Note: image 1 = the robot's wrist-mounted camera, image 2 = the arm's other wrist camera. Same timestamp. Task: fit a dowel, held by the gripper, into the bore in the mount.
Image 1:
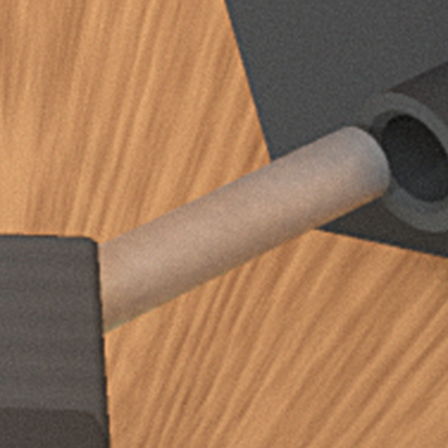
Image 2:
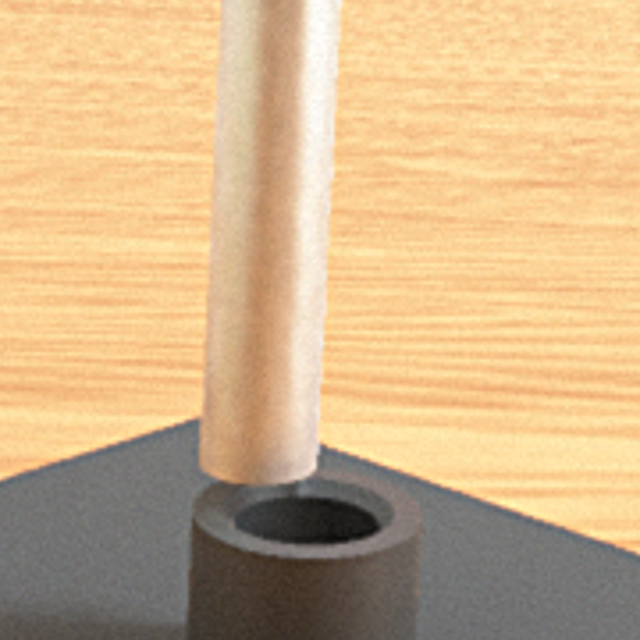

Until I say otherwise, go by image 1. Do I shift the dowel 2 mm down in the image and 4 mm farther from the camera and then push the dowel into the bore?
No. That move goes the wrong way. Shift the dowel 2 mm down in the image and 4 mm closer to the camera. Then push it straight in.
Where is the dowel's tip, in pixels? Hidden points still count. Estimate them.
(361, 161)
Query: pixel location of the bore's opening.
(409, 162)
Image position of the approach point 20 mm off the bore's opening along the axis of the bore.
(241, 246)
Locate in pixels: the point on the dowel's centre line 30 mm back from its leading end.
(109, 285)
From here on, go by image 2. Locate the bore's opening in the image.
(307, 510)
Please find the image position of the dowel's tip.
(257, 463)
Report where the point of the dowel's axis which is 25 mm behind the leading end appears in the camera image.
(276, 78)
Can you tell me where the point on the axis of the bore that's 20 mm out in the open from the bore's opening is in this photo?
(324, 195)
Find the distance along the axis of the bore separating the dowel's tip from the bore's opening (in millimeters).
2 mm
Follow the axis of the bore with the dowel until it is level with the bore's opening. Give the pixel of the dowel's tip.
(256, 488)
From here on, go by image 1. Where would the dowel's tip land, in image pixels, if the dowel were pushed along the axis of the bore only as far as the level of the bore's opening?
(374, 155)
